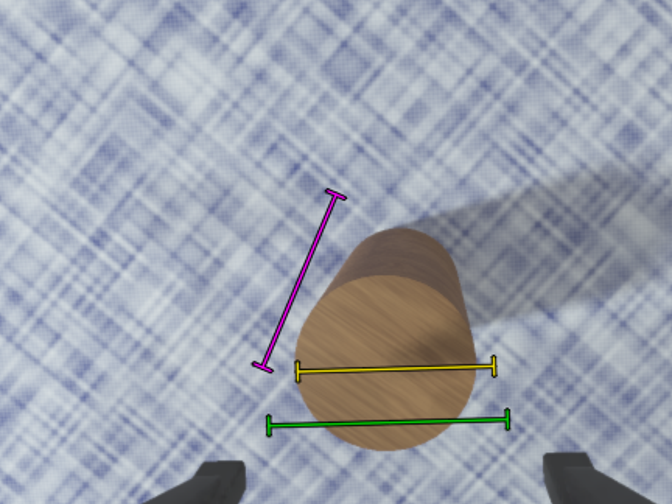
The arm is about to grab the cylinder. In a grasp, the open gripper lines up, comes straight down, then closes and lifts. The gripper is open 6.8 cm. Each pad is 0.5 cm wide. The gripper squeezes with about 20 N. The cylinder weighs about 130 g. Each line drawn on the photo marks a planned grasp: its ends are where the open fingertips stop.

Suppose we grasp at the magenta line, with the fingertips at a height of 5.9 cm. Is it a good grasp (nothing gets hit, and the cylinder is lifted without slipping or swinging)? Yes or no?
No
